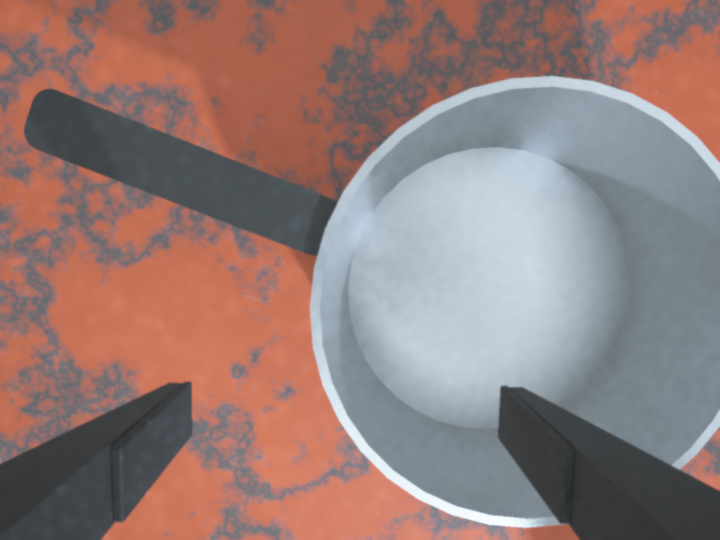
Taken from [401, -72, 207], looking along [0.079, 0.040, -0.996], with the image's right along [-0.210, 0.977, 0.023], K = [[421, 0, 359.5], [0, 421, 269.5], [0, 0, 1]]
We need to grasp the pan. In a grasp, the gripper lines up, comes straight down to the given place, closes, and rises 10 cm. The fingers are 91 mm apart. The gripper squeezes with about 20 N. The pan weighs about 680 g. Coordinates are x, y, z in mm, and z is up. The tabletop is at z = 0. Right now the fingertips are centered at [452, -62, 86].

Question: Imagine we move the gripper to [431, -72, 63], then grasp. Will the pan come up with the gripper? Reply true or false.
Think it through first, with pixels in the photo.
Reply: Open fingertips: [199, 316] and [463, 320]
Their height above the table: 63 mm
Way in: clear.
Between the pads: nothing. They close 6 mm short of it.
Answer: false
